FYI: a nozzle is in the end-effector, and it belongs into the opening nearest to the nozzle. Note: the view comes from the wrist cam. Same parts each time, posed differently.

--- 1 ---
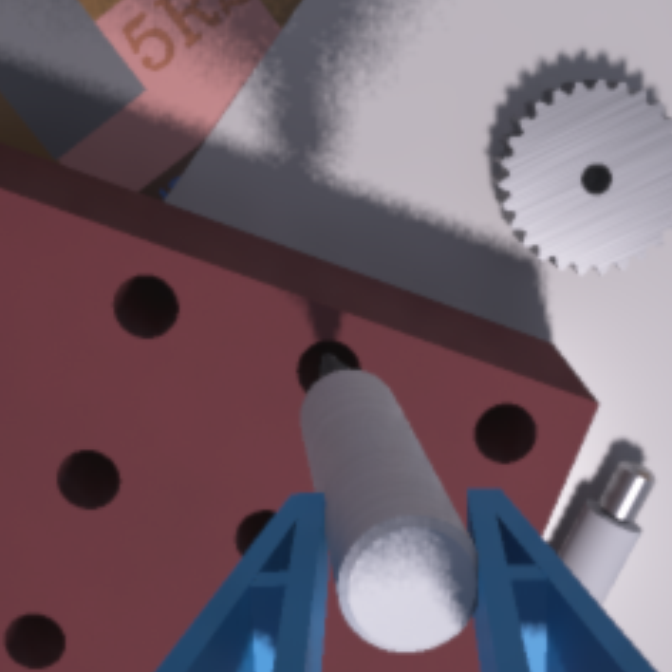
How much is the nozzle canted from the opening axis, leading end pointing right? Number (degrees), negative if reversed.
-6

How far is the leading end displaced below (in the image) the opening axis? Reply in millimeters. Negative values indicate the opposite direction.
-3
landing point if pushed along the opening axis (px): (327, 356)
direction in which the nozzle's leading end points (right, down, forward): [-0.13, -0.23, 0.97]

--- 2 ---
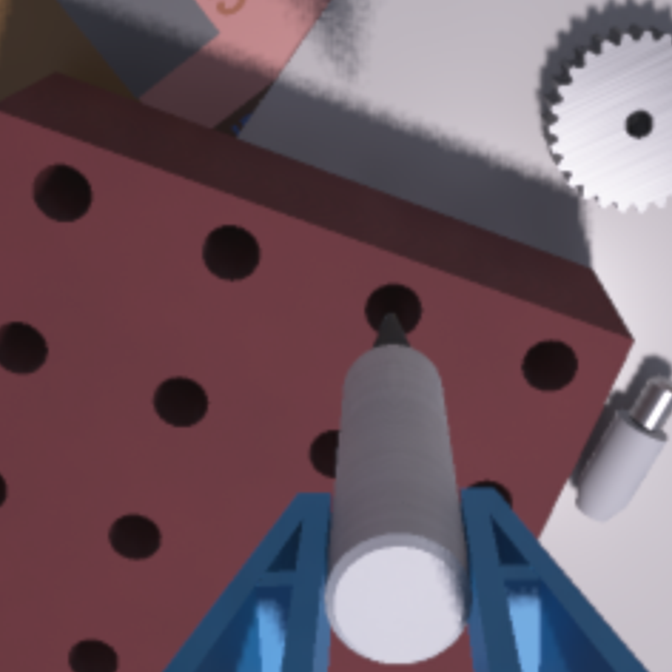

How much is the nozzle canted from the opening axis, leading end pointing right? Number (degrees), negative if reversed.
0

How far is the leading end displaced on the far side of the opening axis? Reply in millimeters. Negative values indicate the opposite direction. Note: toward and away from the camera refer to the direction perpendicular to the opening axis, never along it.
-9
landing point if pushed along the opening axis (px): (389, 272)
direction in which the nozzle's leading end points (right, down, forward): [0.00, -0.32, 0.95]

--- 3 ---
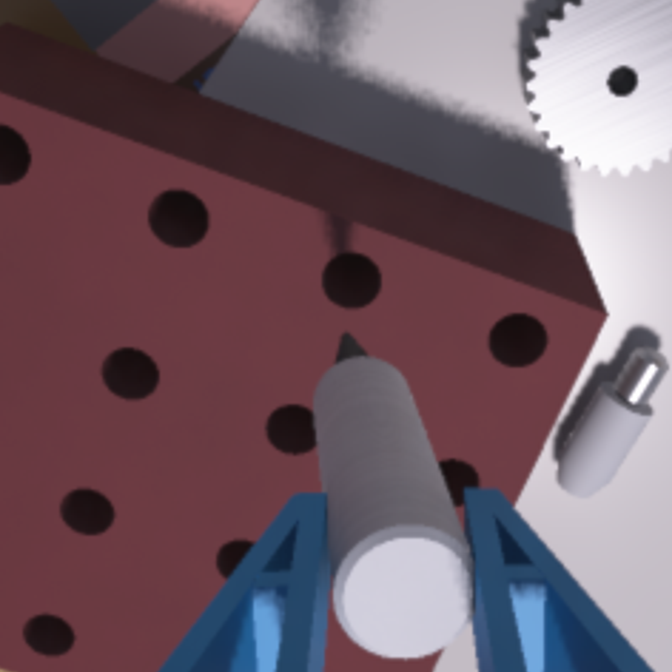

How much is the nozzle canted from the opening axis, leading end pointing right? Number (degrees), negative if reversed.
-6

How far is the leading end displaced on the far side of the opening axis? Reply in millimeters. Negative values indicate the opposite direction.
4
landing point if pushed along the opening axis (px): (351, 300)
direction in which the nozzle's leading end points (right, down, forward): [-0.09, -0.27, 0.96]
